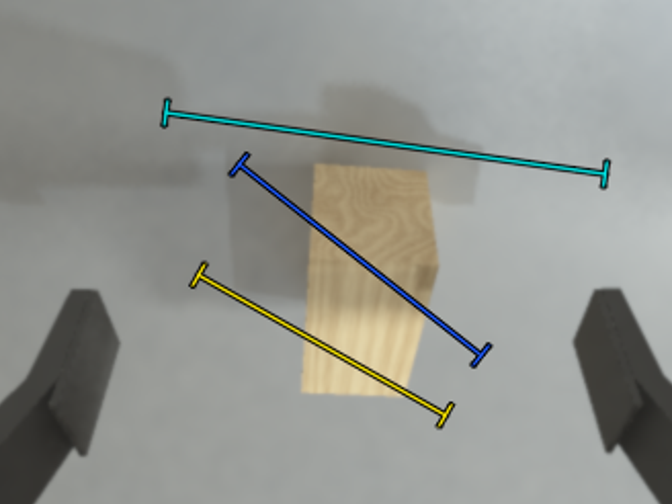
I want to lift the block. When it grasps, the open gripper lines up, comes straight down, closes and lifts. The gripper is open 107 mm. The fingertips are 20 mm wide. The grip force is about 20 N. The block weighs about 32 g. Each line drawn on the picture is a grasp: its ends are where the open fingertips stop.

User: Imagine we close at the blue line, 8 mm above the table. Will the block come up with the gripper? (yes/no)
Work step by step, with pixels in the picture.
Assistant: Open fingertips: (239, 164) and (481, 355)
Way in: clear.
The fingers overlap it by 26 mm from their tips.
Width at the pads: 35 mm
Once gripped, the pads press on it head-on.
Weight: about 32 g
Center of mass: (361, 286), 1 mm horizontally from the middle of where it's gripped
The pads can hold that.
Answer: yes
